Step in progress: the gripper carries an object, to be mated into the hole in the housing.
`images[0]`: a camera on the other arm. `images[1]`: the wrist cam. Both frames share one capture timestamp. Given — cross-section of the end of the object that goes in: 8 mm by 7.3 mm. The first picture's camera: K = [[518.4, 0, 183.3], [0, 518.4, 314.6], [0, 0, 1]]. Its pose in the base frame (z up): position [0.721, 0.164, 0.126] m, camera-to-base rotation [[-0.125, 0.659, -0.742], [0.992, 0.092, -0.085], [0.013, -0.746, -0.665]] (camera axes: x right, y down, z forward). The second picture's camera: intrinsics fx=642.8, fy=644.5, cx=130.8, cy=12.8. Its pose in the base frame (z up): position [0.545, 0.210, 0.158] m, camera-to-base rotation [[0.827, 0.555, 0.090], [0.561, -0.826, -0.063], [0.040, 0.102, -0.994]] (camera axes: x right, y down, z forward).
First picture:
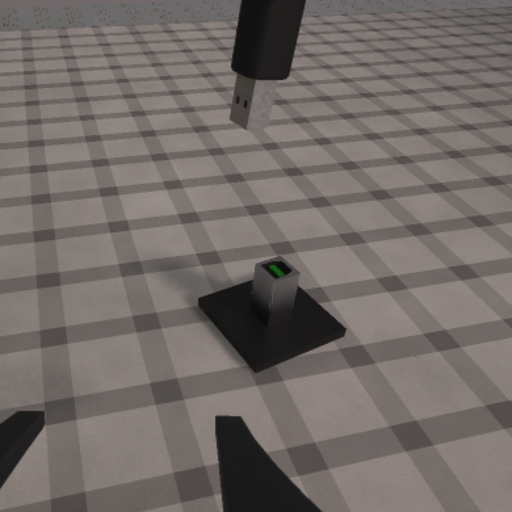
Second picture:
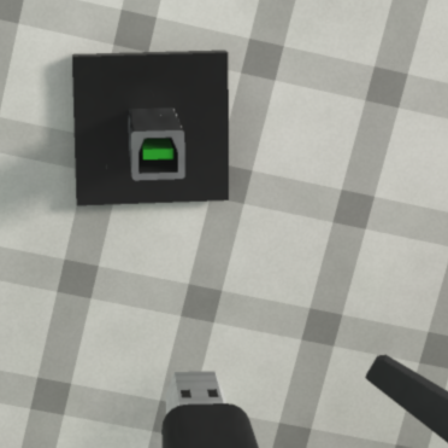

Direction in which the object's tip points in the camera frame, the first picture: [-0.12, 0.79, 0.60]
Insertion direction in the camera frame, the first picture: [-0.01, 0.75, 0.67]
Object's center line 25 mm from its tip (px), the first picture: x=271, y=12

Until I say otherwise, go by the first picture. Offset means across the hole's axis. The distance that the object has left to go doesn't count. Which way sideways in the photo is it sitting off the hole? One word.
left
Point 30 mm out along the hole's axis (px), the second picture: x=172, y=212
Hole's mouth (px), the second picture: x=158, y=155
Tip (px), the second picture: x=194, y=397
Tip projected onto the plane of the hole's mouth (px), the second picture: x=162, y=233

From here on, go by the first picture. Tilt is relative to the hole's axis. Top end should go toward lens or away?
toward

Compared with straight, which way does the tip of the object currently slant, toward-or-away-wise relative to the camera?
Toward the camera

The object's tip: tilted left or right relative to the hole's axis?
Left

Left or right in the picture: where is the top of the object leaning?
Right

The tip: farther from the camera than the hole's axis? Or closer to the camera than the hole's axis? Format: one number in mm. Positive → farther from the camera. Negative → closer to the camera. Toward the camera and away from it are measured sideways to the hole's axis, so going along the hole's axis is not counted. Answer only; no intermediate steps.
-11

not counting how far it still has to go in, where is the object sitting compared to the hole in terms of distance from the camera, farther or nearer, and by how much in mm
nearer, 11 mm
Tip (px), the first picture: x=249, y=124
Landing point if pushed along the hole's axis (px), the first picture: x=233, y=284
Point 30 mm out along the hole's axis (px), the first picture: x=291, y=186
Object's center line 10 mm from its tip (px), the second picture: x=204, y=443
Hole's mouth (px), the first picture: x=277, y=268

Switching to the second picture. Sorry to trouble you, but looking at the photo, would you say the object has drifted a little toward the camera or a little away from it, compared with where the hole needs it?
away

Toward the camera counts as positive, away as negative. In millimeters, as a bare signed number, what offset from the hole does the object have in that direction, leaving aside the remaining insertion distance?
-17
